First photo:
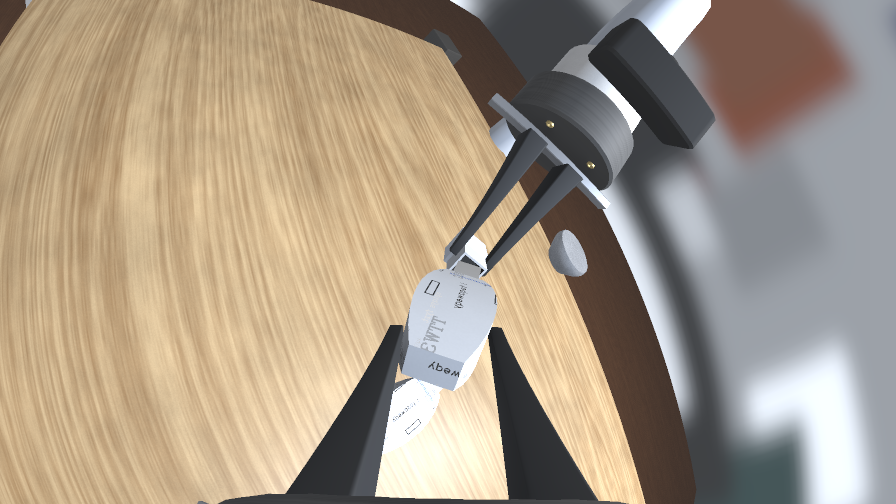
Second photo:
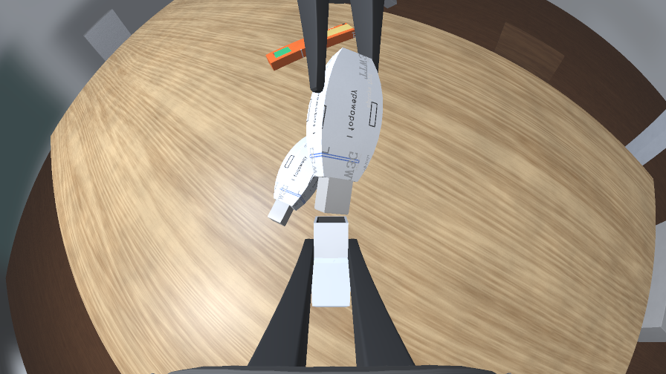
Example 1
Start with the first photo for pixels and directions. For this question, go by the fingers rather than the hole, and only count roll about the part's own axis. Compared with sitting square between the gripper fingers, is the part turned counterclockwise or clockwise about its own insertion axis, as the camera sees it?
Clockwise
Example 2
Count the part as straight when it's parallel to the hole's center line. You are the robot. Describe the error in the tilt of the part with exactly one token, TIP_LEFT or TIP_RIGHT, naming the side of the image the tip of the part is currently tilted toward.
TIP_RIGHT
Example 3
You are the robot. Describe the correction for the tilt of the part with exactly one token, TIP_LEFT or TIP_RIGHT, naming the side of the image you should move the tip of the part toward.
TIP_LEFT
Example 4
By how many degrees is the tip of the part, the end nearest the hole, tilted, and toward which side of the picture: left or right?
8° to the right
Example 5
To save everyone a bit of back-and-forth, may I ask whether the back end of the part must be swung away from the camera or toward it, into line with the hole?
Away
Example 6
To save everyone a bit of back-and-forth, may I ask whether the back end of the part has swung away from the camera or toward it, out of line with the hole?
Toward
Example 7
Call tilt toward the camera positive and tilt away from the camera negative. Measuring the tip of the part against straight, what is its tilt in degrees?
-3°
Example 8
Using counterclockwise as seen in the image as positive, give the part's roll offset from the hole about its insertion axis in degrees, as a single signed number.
25
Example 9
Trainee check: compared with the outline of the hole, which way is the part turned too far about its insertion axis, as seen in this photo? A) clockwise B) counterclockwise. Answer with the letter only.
B
